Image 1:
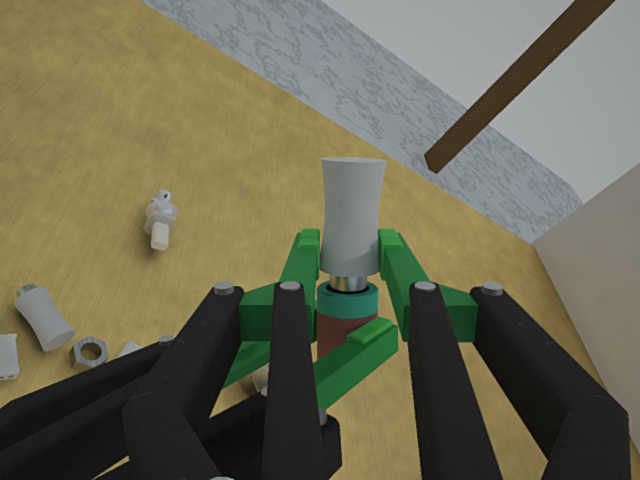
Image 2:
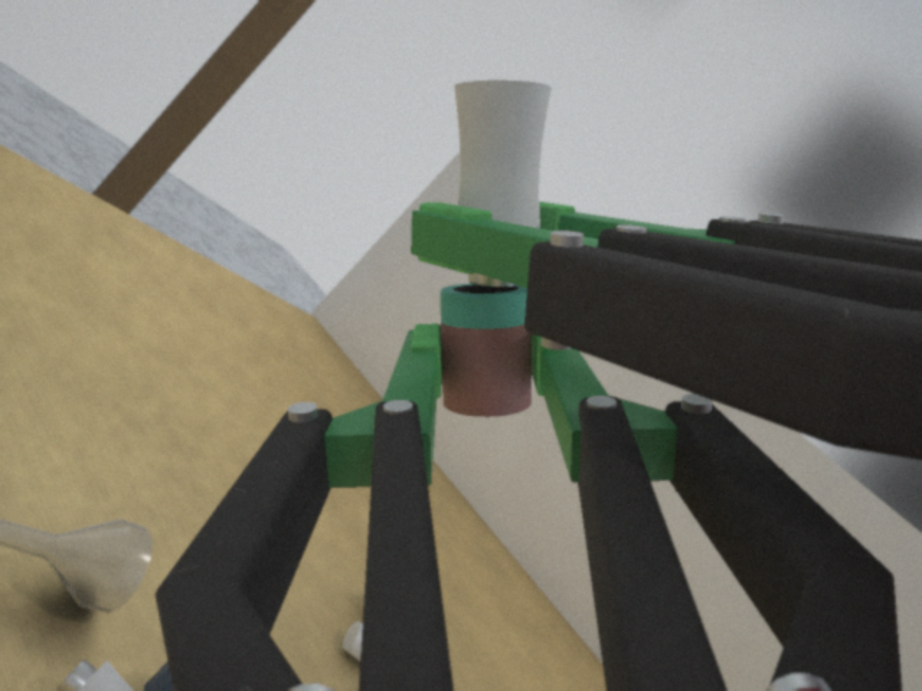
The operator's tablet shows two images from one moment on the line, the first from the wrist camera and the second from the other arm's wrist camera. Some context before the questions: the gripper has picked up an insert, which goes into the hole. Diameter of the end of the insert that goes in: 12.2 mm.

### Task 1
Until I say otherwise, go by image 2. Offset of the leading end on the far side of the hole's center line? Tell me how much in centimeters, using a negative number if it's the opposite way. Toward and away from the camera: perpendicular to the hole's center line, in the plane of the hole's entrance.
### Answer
-0.22

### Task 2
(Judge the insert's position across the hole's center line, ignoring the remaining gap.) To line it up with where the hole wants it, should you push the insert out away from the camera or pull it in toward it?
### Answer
Push out

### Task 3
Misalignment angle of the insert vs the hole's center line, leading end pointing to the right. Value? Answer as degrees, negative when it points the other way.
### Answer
-2.5

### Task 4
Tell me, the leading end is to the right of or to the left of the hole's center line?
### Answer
right

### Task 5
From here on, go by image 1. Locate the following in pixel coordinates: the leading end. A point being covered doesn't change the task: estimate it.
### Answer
(348, 285)

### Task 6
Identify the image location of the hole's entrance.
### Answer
(347, 287)

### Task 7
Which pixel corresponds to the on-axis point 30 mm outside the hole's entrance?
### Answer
(348, 196)

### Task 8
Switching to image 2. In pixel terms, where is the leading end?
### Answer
(495, 282)

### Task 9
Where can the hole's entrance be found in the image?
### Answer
(485, 288)

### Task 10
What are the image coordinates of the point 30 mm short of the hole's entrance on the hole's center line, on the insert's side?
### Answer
(484, 148)

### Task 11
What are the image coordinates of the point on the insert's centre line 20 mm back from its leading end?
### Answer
(499, 188)

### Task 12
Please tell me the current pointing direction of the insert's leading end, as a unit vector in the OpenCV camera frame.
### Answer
[-0.02, 0.97, 0.23]

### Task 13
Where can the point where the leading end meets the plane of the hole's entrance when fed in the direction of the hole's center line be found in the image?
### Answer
(495, 289)

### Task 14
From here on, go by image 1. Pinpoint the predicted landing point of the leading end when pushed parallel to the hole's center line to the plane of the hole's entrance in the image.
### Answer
(348, 290)

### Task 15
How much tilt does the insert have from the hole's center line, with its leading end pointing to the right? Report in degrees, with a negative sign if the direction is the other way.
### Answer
-2.0
